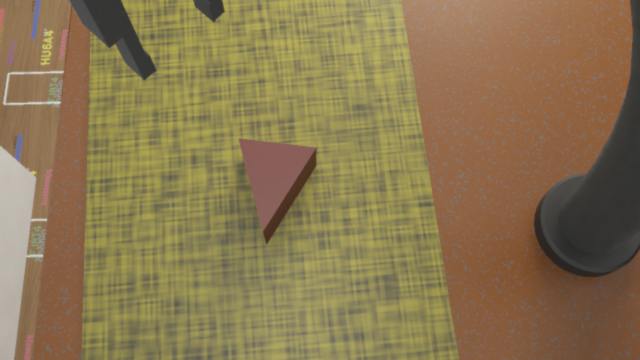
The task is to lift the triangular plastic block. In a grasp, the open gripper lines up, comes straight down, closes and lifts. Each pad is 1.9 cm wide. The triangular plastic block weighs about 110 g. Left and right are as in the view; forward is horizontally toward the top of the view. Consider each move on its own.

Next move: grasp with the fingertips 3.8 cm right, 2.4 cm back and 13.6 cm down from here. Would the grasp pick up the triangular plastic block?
No.

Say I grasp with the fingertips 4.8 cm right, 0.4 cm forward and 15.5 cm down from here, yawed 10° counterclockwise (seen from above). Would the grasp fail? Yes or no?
Yes

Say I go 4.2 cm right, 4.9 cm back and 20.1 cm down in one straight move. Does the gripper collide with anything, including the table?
Yes

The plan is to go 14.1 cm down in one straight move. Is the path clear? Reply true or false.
true

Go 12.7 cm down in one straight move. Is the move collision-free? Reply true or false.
true

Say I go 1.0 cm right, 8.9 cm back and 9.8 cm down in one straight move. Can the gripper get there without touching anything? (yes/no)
yes
